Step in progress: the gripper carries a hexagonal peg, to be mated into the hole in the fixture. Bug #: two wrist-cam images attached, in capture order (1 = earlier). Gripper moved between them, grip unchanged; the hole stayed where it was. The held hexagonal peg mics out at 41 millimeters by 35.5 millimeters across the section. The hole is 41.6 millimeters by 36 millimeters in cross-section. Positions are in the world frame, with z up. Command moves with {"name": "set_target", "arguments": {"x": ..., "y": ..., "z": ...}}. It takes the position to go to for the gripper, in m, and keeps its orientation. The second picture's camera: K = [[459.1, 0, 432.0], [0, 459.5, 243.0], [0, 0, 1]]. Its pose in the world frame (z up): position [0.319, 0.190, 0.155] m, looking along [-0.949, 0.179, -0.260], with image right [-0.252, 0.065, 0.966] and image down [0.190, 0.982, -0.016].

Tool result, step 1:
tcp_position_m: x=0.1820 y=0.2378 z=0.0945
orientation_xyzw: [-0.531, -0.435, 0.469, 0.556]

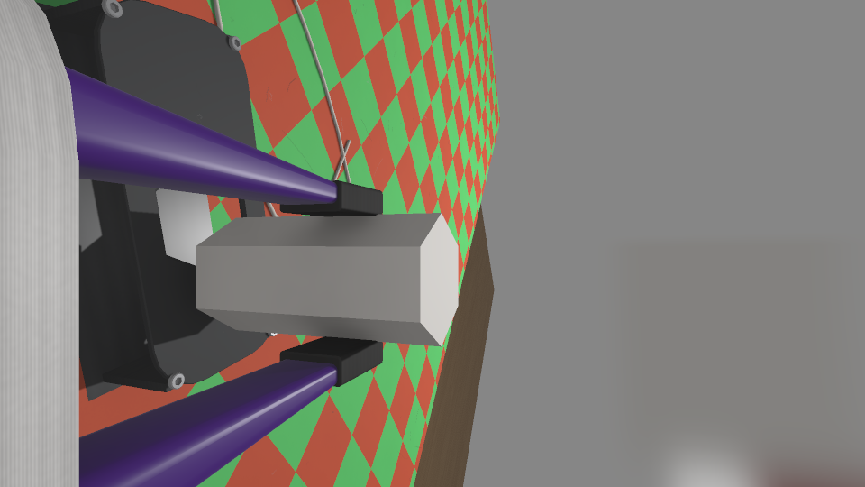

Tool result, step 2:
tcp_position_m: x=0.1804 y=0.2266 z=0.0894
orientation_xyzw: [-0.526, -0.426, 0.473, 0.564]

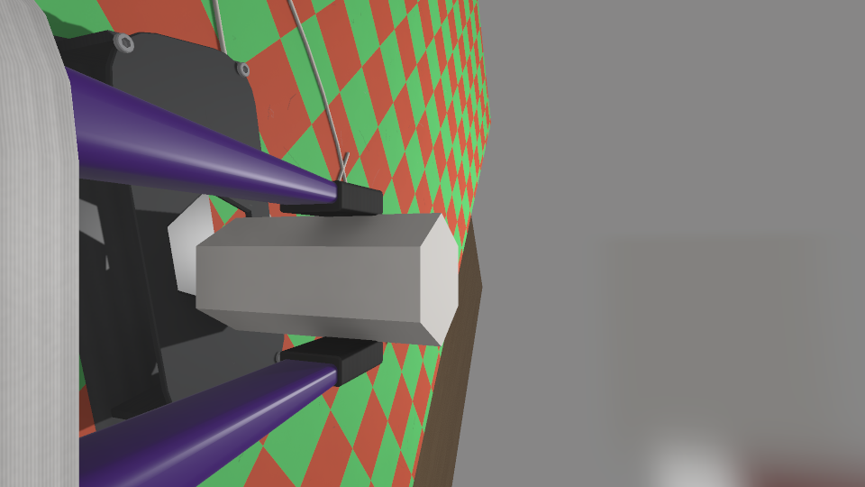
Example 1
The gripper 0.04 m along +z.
{"name": "set_target", "arguments": {"x": 0.1804, "y": 0.2266, "z": 0.1294}}
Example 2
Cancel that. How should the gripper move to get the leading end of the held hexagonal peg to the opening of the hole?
{"name": "set_target", "arguments": {"x": 0.1836, "y": 0.2162, "z": 0.0860}}
